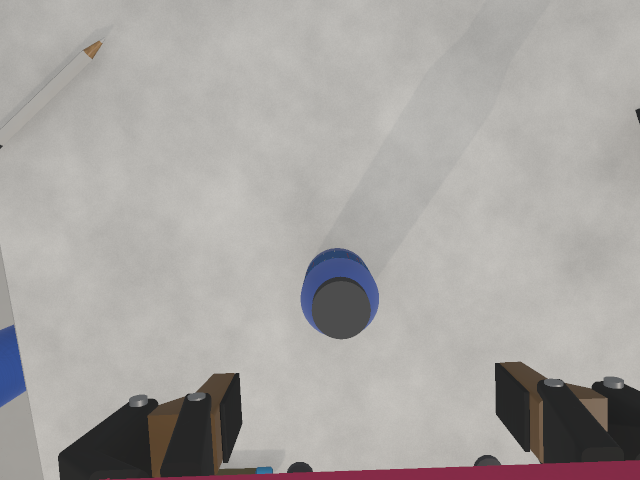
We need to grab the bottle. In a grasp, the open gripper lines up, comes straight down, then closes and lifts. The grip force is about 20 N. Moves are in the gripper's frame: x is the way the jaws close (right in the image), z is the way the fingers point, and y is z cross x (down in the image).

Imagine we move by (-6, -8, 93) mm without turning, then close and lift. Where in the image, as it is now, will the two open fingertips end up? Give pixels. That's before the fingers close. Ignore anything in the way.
(260, 307) and (420, 300)

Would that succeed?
Yes

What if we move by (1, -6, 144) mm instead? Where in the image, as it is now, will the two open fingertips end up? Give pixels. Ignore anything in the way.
(282, 291) and (415, 285)

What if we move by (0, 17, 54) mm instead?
(265, 385) and (452, 378)

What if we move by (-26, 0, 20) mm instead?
(177, 378) and (400, 369)

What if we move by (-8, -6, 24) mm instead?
(229, 355) and (449, 346)

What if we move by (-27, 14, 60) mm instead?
(204, 377) and (385, 370)

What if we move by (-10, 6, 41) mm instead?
(233, 374) and (434, 366)

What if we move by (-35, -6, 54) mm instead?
(178, 336) and (366, 329)
